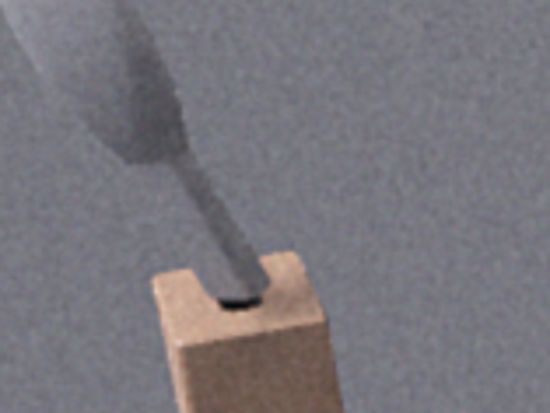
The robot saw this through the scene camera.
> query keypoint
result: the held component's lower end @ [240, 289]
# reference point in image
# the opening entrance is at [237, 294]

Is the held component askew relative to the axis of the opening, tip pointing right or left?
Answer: right
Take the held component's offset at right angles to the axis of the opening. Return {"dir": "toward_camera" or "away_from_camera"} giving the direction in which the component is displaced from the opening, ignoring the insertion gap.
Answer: {"dir": "toward_camera"}
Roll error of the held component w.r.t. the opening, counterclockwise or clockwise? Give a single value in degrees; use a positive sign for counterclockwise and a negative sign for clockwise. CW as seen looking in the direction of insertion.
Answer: +33
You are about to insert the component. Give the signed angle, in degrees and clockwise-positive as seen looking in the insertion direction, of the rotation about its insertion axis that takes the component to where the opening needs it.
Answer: +33°
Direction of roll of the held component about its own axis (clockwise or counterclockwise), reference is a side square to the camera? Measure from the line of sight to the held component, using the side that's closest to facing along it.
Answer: counterclockwise
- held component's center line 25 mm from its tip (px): [103, 68]
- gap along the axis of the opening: 2 mm
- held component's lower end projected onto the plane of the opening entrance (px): [244, 308]
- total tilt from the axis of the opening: 20°
